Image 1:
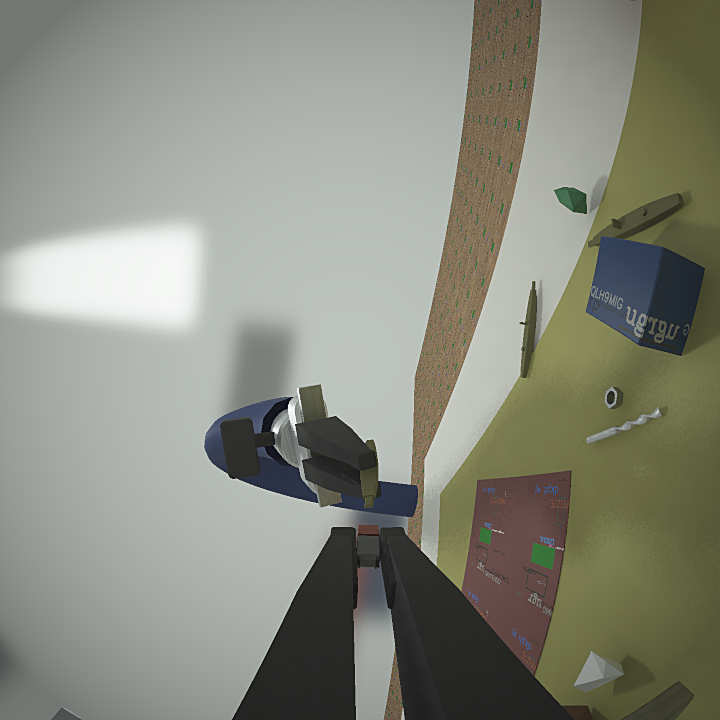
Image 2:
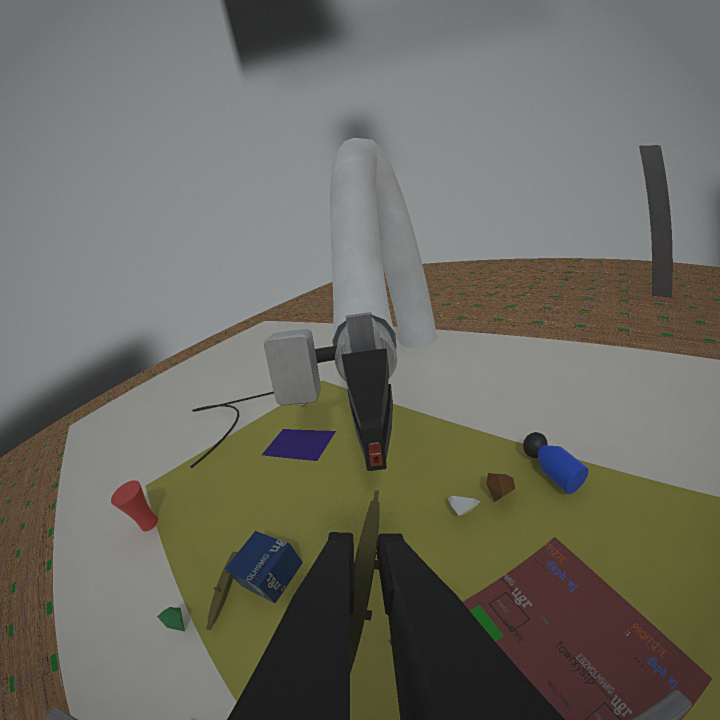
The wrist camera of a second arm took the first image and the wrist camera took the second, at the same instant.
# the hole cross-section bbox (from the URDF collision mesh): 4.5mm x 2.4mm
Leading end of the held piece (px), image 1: (368,506)
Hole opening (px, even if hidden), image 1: (368,530)
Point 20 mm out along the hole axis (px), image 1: (368,510)
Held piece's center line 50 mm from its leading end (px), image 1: (369,460)
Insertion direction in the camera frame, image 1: [-0.06, -0.03, -1.00]
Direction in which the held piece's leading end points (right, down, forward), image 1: [-0.07, 0.14, -0.99]
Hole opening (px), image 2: (376,460)
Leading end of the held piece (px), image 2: (376,493)
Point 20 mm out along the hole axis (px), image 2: (378,488)
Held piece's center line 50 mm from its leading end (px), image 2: (358,597)
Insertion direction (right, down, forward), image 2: [0.02, -0.37, 0.93]
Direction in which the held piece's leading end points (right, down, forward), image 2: [0.18, -0.40, 0.90]
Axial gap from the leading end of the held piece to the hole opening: 22.6 mm
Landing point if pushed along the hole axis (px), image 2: (373,460)
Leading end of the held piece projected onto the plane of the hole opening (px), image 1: (368,528)
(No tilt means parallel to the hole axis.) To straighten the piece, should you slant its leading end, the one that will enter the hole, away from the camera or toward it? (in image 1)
toward
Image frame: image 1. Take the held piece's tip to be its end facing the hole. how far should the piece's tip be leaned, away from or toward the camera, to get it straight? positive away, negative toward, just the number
-9°
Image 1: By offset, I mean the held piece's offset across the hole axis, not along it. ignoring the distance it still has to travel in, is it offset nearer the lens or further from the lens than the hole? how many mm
nearer the lens, 1.0 mm
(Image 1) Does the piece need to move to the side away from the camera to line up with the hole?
Yes
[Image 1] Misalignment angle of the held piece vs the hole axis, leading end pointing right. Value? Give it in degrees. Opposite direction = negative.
-1
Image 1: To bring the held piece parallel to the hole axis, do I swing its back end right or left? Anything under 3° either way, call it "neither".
neither
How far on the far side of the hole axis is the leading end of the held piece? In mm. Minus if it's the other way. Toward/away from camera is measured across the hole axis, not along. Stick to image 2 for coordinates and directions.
0.1
